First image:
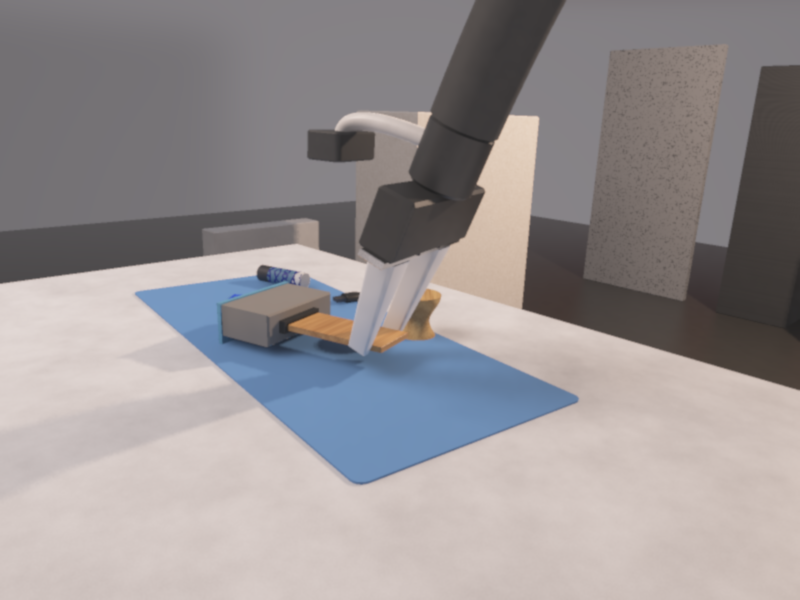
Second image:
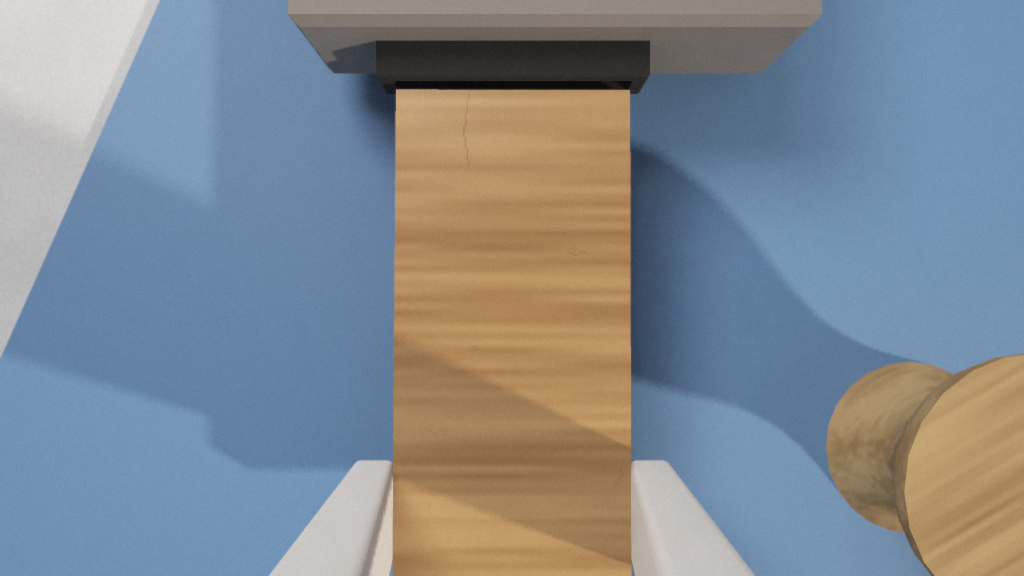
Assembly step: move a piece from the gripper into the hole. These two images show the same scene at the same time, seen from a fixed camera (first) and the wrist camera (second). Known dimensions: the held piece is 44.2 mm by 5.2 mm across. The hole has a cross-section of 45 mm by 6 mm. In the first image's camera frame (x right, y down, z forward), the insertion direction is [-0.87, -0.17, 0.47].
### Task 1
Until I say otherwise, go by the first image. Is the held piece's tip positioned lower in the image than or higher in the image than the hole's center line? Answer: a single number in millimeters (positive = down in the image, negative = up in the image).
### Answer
0
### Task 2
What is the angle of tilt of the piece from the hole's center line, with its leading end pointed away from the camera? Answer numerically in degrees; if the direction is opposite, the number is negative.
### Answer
0
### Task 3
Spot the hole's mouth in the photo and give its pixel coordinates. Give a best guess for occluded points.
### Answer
[302, 320]
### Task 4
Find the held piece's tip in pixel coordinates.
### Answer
[303, 321]
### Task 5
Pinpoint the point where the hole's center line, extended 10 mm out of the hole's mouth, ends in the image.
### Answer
[311, 322]
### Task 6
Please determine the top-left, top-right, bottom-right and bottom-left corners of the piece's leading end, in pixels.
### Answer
[288, 324], [318, 312], [318, 317], [288, 330]
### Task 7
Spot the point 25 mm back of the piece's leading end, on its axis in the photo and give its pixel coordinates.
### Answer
[325, 326]
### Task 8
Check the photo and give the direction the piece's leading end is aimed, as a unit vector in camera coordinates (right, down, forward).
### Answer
[-0.87, -0.17, 0.47]
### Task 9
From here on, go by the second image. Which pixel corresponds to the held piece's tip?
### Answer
[512, 92]
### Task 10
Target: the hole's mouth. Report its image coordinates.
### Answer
[512, 85]
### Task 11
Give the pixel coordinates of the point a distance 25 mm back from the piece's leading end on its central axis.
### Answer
[512, 222]
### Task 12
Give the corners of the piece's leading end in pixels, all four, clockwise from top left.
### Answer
[395, 88], [630, 89], [625, 96], [399, 96]
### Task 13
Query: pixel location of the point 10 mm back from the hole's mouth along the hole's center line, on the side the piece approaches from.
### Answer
[512, 137]
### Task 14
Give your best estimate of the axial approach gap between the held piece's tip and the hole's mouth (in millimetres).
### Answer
1
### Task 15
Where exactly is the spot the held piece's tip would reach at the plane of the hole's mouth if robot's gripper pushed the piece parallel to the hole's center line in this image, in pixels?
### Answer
[512, 86]
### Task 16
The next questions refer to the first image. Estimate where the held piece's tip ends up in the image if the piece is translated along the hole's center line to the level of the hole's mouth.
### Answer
[302, 321]
